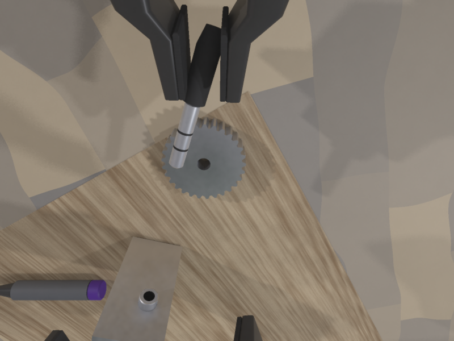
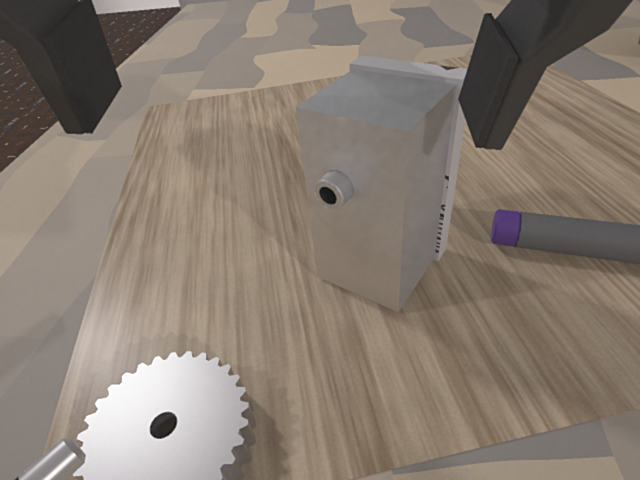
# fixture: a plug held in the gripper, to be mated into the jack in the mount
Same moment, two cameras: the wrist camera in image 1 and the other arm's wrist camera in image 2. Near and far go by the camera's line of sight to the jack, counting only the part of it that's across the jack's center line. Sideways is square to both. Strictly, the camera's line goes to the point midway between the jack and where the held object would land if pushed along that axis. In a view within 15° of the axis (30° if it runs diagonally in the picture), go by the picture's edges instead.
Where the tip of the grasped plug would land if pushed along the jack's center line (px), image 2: [331, 202]
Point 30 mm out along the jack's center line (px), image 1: [157, 260]
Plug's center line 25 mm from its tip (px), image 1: [190, 113]
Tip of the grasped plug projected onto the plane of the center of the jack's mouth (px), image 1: [148, 292]
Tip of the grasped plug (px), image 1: [175, 165]
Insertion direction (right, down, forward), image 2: [0.56, -0.58, 0.59]

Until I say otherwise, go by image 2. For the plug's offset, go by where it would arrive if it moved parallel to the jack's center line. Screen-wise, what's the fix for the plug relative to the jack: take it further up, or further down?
Take it further up on the screen.

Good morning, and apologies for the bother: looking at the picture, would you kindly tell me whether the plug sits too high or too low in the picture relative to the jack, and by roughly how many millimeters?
Too low, by 2.2 mm
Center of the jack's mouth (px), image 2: [327, 195]
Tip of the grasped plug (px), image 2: [78, 446]
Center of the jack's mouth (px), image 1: [149, 296]
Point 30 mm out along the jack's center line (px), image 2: [265, 253]
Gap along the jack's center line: 87.6 mm
